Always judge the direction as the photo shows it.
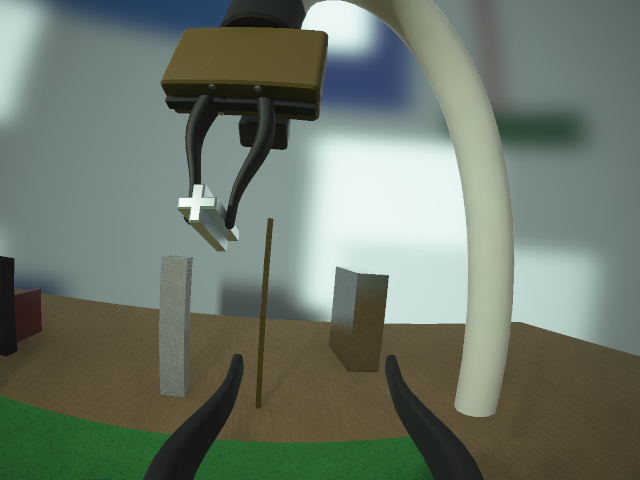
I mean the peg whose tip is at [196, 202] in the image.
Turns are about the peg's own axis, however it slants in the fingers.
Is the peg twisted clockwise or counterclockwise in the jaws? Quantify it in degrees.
Counterclockwise, 6°
